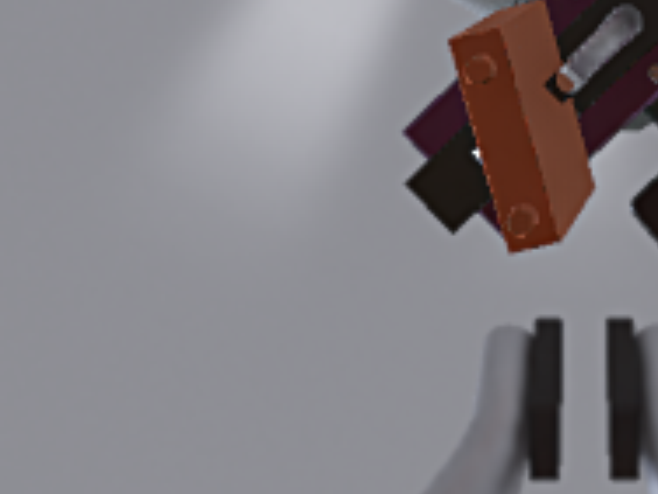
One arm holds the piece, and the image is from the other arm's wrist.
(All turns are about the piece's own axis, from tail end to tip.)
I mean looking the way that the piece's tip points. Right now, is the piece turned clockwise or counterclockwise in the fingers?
Counterclockwise
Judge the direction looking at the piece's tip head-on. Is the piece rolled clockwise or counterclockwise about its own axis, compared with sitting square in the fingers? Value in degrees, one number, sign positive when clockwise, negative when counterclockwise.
29
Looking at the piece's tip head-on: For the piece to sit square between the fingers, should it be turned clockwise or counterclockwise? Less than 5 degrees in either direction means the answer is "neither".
Counterclockwise
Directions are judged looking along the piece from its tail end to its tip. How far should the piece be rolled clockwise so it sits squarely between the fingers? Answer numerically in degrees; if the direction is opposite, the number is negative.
29
